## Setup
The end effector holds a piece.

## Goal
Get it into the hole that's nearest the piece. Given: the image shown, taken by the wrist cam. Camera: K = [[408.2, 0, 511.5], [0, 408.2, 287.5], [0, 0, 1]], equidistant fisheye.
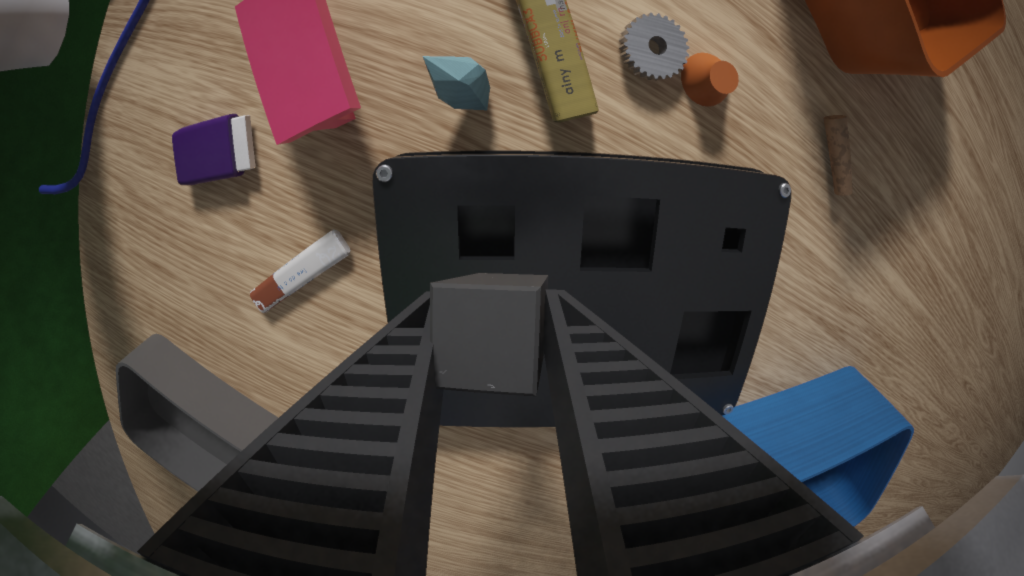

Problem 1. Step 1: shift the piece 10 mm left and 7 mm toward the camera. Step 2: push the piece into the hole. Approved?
No. Tilt the piece's back end 8.6° right and 18.7° away from the camera, pivoting on its tip. Then make that move, and slide it straight in.
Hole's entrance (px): (486, 233)
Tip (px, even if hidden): (512, 308)
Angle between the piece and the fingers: 27.2°
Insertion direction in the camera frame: [0.00, -0.40, 0.92]
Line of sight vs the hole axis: 16.4°
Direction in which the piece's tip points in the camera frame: [0.12, -0.07, 0.99]
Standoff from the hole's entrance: 47 mm
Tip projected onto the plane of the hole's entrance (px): (512, 253)
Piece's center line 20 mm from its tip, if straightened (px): (513, 347)
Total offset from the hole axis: 12 mm
